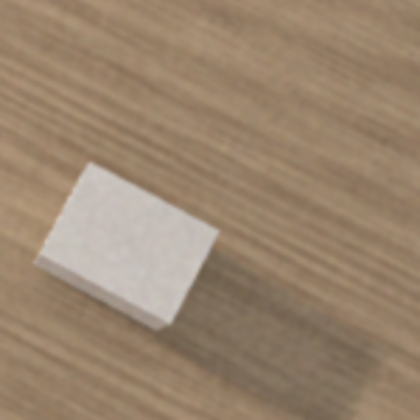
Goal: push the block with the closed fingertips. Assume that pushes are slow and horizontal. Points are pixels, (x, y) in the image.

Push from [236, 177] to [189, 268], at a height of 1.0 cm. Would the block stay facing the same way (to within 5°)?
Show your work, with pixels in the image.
In the image, it goes mostly down.
The center of mass is at [124, 248].
The push's line passes right of the center of mass.
Pushing down, right of the center of mass, turns it clockwise.
Answer: No
